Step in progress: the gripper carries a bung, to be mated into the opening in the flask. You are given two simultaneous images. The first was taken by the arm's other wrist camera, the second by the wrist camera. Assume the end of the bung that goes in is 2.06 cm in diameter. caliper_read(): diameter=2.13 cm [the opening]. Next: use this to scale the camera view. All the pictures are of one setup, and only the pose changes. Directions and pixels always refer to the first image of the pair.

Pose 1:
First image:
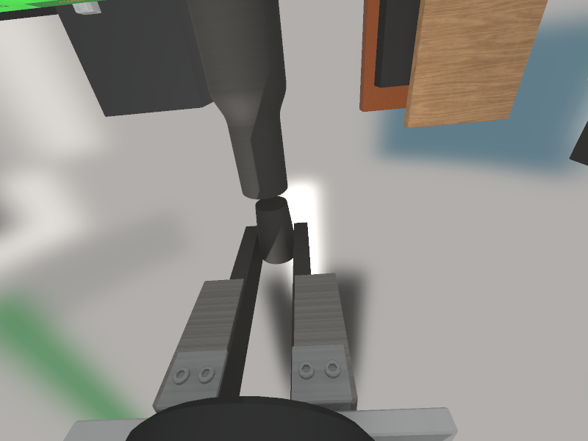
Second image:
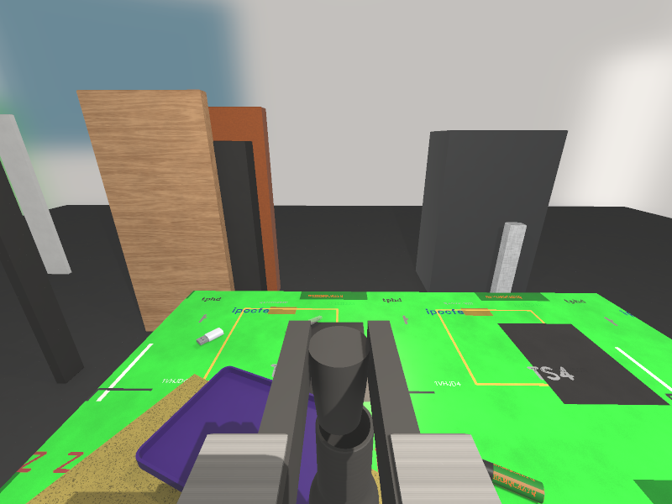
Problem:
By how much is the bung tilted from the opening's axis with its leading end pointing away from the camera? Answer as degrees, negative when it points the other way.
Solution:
0.0

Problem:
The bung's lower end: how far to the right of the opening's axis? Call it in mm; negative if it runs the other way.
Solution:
1.9

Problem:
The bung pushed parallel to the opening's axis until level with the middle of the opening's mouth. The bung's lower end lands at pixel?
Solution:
[269, 190]

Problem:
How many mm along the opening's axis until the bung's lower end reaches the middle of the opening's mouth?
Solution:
7.6 mm

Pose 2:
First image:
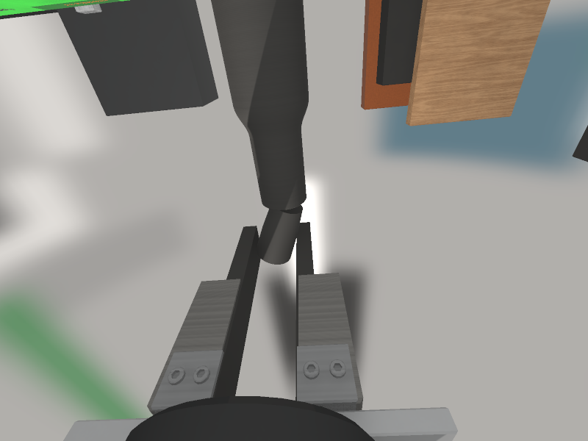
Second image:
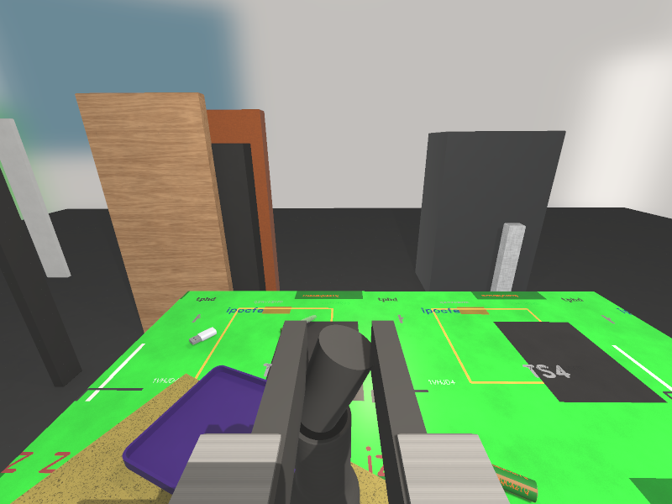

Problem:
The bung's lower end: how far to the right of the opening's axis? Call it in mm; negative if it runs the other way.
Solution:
1.4

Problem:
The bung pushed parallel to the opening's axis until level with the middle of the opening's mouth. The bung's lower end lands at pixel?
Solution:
[286, 199]

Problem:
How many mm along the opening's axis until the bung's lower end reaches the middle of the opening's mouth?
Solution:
3.2 mm

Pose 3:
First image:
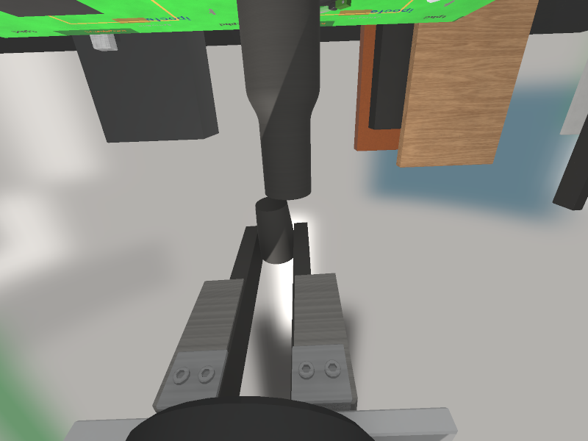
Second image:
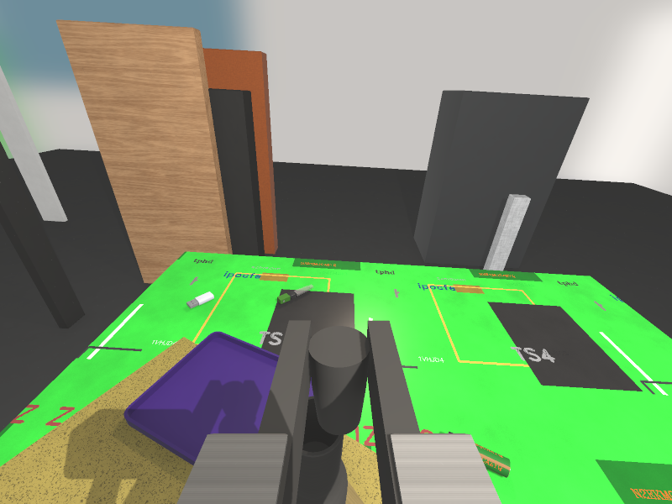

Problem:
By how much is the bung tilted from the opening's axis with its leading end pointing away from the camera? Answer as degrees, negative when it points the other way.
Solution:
-7.5

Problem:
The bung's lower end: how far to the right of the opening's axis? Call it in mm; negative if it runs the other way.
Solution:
-9.5

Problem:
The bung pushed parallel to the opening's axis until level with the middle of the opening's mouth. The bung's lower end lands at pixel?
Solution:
[270, 192]

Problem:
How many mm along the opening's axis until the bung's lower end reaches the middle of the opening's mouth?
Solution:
5.9 mm
